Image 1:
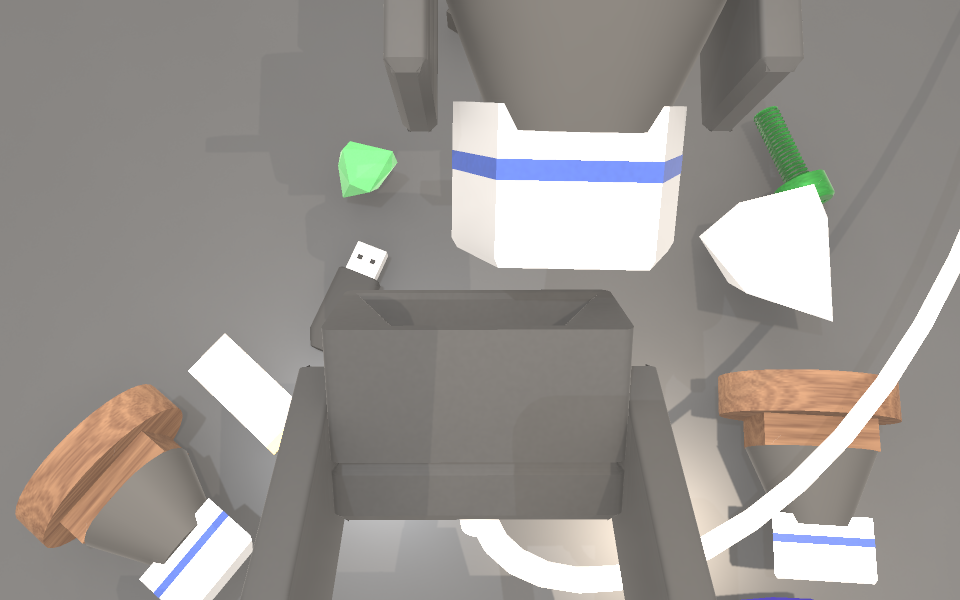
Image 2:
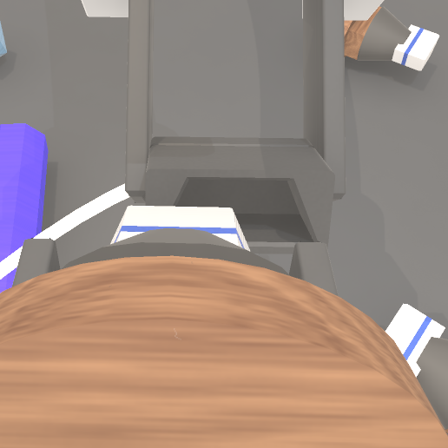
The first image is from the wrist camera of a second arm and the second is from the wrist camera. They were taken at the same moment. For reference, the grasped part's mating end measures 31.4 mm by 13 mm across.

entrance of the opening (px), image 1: (477, 307)
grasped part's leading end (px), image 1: (567, 258)
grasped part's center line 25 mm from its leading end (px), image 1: (579, 59)
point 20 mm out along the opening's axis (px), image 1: (477, 153)
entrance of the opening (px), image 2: (238, 212)
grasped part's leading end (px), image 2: (179, 235)
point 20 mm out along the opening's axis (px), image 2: (249, 255)
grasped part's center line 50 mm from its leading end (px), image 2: (171, 403)
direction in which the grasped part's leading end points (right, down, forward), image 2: [0.02, -0.34, 0.94]
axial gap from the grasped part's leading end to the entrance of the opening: 6.0 mm
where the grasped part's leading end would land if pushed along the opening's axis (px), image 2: (179, 223)
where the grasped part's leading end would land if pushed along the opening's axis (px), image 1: (566, 302)

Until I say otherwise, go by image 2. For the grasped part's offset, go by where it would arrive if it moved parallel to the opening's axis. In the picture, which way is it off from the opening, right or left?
left

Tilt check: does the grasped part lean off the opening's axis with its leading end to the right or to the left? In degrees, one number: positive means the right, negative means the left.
1.2

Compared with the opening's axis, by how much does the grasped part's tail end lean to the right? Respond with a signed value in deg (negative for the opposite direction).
-1.2

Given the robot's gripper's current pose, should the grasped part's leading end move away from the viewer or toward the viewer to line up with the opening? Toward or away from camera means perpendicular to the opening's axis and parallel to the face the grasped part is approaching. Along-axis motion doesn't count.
toward

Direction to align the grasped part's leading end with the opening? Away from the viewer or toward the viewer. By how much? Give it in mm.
toward, 0.9 mm

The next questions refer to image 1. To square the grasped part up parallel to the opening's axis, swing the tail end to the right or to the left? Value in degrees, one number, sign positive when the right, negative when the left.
-1.2

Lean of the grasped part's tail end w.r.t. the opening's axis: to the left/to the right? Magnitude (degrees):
right, 1.2 degrees

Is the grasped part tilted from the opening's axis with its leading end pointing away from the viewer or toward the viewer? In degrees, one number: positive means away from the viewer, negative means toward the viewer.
-0.2
